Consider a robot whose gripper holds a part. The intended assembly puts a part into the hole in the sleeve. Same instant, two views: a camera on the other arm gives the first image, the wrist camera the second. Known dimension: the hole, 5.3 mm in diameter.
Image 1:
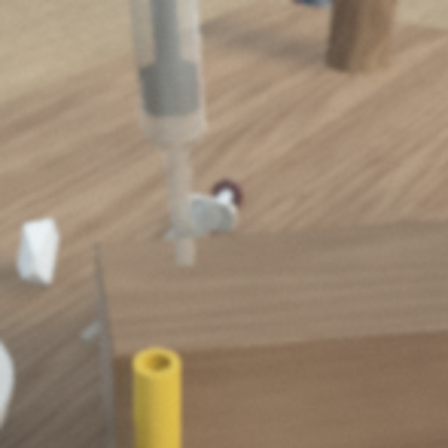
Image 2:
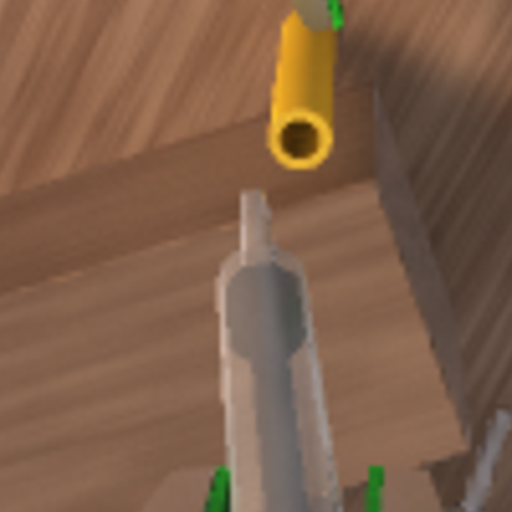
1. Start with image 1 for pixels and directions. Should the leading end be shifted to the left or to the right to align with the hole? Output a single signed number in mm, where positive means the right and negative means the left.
-5

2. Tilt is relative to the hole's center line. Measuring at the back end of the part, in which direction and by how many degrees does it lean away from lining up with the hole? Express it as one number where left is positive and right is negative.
+5°

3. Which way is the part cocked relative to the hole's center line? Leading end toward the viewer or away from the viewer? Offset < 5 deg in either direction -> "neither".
neither

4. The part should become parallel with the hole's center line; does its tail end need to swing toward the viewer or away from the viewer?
toward
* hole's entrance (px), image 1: (156, 362)
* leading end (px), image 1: (185, 261)
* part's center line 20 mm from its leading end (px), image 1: (175, 143)
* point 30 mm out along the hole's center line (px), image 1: (154, 207)
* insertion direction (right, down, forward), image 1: [0.02, 0.85, 0.52]
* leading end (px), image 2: (252, 201)
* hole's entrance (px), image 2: (300, 139)
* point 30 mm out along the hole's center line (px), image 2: (293, 231)
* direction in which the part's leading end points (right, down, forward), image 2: [-0.15, -0.35, 0.92]
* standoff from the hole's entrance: 21 mm
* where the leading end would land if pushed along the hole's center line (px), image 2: (261, 140)
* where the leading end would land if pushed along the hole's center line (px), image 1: (184, 365)

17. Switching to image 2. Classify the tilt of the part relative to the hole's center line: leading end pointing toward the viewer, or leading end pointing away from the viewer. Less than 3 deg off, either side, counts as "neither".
neither
